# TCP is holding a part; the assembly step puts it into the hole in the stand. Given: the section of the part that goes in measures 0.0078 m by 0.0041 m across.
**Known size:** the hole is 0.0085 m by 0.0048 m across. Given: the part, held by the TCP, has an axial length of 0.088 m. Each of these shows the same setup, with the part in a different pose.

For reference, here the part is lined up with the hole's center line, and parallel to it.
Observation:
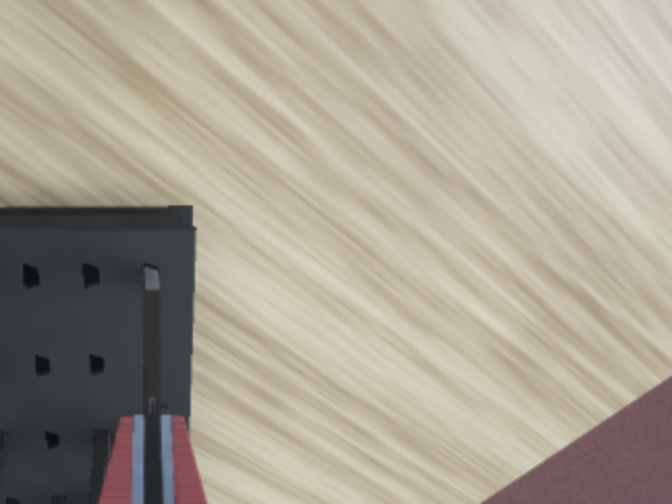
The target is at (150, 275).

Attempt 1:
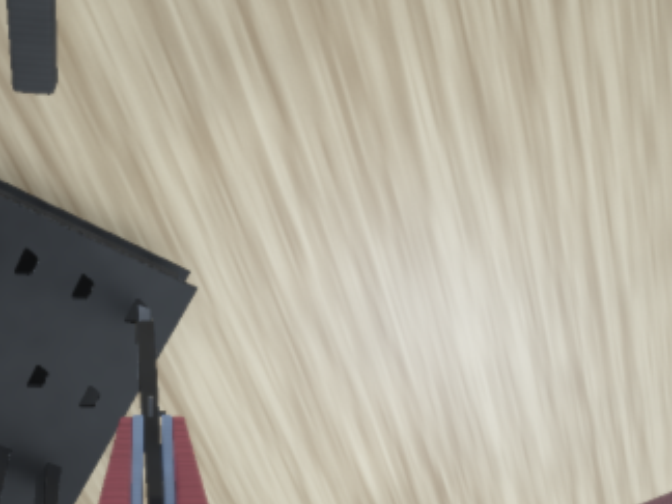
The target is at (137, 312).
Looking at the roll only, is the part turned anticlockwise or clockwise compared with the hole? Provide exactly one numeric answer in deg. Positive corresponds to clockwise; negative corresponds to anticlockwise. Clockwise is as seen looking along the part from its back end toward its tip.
-28.5
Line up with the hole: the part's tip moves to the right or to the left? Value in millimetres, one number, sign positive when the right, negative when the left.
-1.8
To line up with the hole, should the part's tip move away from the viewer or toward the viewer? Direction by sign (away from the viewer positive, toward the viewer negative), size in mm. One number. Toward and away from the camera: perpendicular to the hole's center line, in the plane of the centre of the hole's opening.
-1.7
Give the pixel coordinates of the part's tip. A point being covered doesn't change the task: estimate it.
(144, 317)
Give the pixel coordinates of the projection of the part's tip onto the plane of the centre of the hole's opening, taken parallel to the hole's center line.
(144, 316)

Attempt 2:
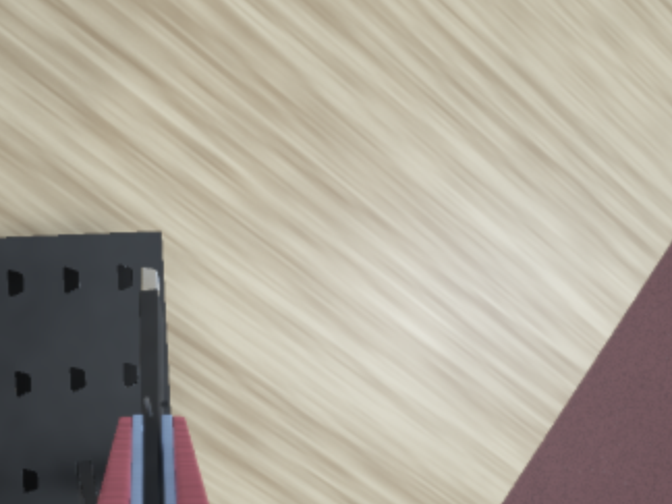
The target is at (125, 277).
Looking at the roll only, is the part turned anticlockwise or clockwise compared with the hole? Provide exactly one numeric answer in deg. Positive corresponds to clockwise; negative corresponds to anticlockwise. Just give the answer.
-9.4
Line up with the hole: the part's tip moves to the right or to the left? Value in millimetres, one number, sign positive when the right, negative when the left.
-4.3
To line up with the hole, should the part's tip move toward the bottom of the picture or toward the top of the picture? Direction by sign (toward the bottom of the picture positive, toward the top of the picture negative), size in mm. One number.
-0.2
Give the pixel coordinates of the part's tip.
(151, 278)
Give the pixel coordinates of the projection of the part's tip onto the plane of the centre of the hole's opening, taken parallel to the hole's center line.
(138, 277)

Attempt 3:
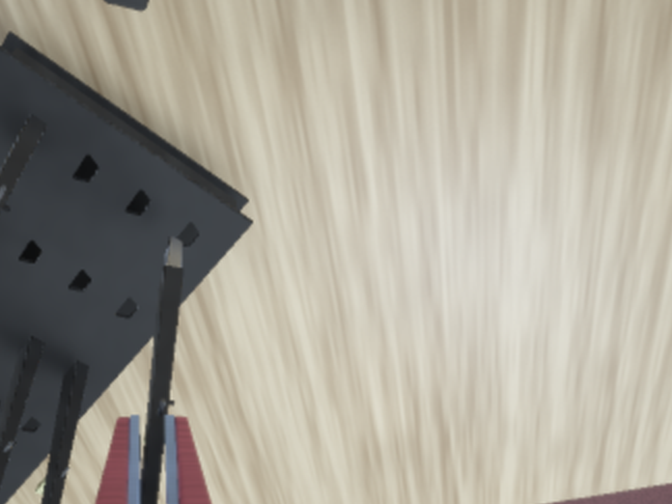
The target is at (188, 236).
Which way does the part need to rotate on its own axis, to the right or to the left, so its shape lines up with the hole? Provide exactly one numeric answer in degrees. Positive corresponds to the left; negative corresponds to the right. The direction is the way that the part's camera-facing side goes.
-23.8
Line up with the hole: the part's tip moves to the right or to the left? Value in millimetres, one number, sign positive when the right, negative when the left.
+4.0
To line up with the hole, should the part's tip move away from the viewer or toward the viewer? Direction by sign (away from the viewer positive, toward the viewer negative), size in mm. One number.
+1.9
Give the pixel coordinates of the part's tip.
(174, 248)
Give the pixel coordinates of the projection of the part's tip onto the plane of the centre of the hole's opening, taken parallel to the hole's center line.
(174, 230)

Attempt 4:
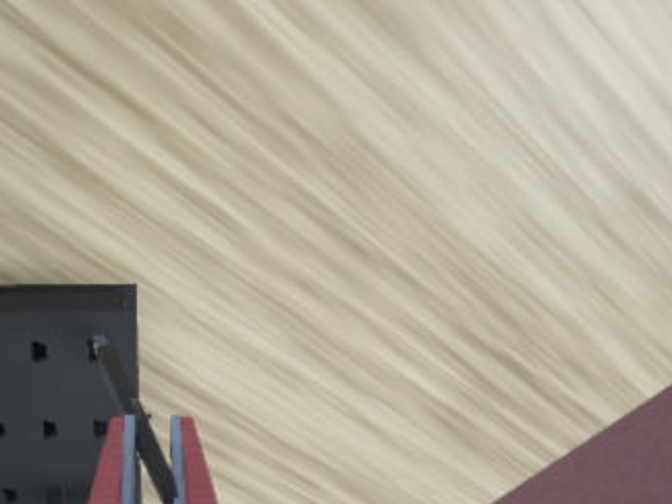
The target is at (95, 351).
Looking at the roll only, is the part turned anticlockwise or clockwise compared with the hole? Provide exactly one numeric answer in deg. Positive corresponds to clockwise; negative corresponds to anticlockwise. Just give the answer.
-8.4
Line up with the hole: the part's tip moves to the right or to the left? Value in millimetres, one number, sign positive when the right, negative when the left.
-1.6
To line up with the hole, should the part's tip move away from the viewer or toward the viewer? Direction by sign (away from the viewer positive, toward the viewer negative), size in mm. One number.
+6.0
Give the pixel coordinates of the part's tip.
(101, 346)
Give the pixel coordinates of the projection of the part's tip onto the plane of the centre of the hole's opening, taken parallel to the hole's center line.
(102, 336)

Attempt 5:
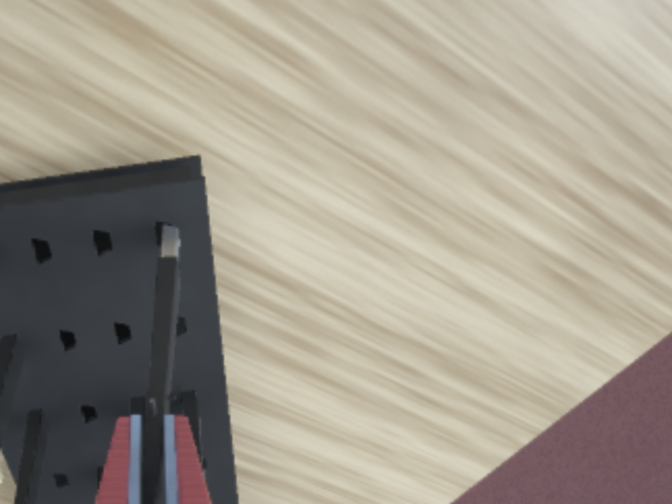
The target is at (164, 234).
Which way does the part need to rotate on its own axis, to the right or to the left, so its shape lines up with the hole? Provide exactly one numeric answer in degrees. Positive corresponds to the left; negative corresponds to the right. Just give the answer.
+1.5
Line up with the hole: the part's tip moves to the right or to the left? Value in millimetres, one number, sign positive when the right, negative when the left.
-2.1
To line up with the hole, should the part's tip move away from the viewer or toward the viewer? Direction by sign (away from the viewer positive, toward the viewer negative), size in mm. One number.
+0.5
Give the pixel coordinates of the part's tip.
(172, 235)
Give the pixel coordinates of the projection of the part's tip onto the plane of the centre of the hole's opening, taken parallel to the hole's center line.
(171, 231)
